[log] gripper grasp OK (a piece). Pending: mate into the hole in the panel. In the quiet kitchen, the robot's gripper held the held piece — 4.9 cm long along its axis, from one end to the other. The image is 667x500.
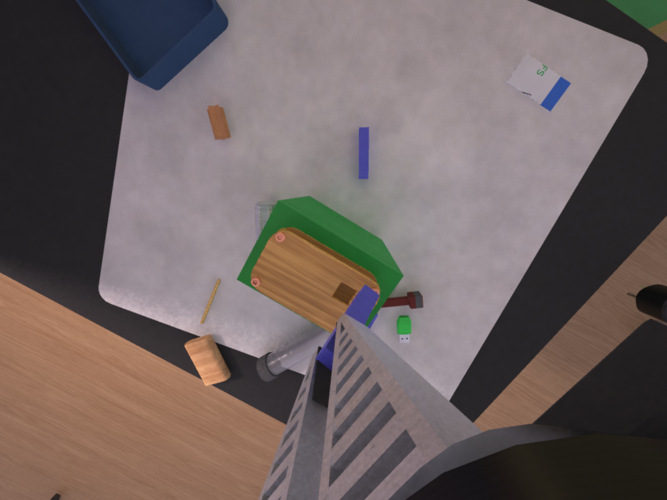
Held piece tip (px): (367, 294)
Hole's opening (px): (344, 294)
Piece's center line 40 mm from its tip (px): (338, 345)
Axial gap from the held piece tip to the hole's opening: 11.9 mm
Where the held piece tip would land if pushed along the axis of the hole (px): (366, 286)

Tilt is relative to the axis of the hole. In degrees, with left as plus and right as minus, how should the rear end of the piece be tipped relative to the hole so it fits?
-21°

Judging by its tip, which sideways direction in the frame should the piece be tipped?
Left

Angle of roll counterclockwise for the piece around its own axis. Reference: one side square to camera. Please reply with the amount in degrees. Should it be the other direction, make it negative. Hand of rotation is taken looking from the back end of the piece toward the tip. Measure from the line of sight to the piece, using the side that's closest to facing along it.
-9

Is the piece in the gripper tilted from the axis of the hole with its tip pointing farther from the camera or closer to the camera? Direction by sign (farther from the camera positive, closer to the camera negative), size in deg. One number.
-11

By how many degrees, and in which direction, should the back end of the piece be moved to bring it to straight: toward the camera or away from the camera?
11°, toward the camera

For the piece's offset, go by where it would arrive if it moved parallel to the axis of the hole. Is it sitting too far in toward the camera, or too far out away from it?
Too far in toward the camera

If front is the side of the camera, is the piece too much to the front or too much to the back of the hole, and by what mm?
Too much to the front, 4.3 mm.
